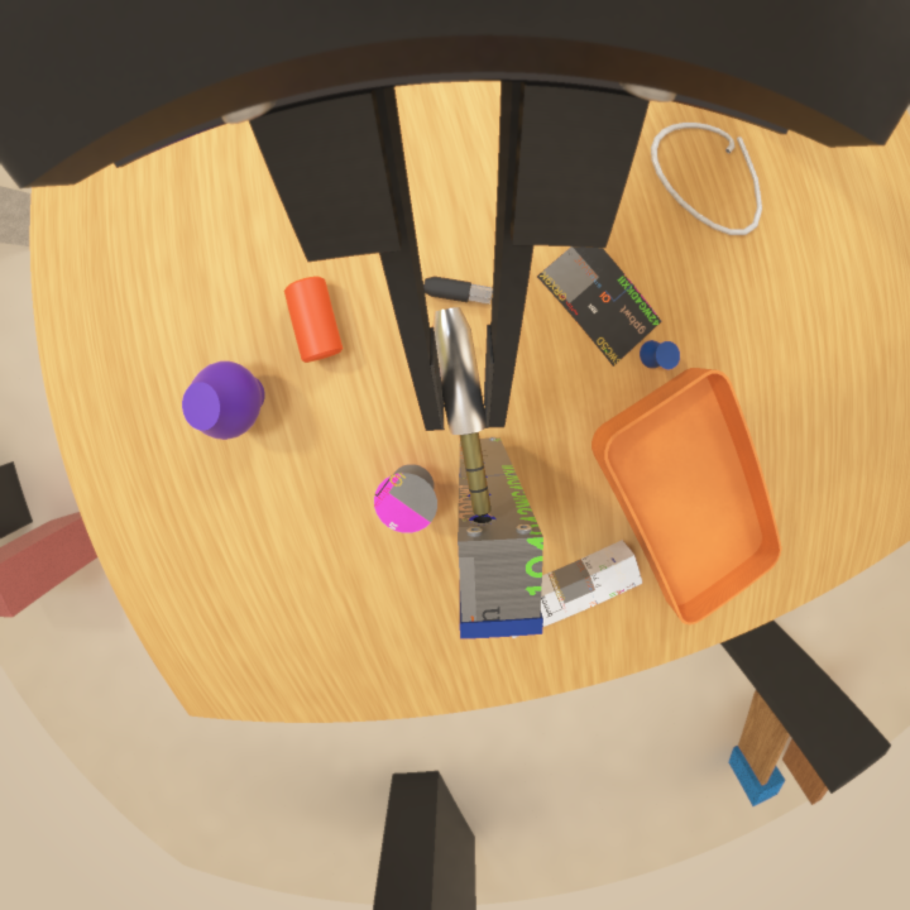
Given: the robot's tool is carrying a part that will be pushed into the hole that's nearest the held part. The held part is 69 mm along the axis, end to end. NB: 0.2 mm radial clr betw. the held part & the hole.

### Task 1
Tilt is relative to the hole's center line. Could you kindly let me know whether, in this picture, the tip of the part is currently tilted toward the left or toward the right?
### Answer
The tip is tilted toward the right.
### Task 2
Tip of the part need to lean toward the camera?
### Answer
Yes
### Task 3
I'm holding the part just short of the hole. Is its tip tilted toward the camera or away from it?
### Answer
Away from the camera.
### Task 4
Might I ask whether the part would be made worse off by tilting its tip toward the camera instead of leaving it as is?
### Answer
No
